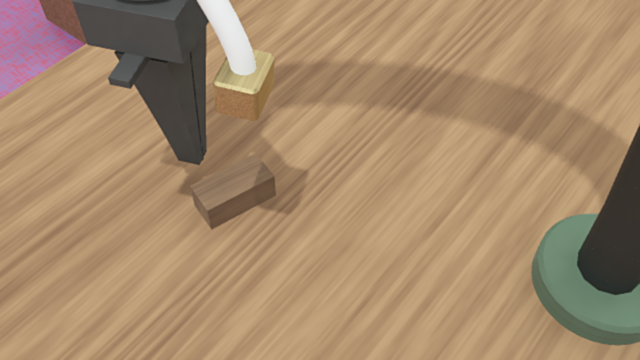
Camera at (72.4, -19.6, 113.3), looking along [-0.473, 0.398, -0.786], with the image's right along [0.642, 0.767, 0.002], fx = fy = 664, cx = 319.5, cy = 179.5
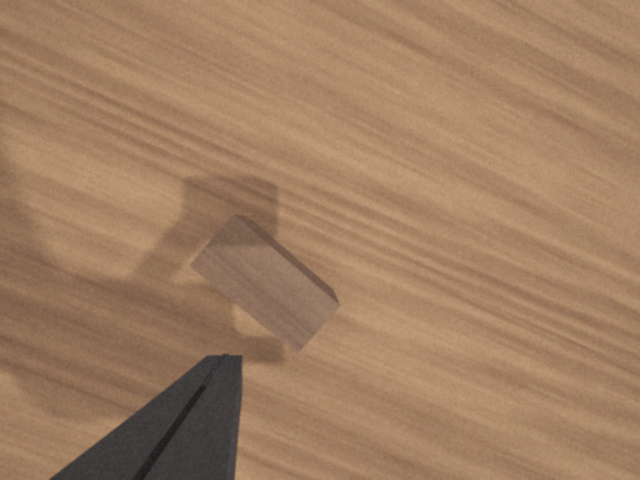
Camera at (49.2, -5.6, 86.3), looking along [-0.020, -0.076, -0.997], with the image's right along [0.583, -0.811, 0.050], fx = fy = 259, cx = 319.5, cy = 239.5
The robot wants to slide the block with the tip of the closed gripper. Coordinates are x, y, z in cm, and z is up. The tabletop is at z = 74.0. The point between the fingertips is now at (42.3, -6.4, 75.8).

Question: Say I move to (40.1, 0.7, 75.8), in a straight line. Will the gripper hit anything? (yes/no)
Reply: no
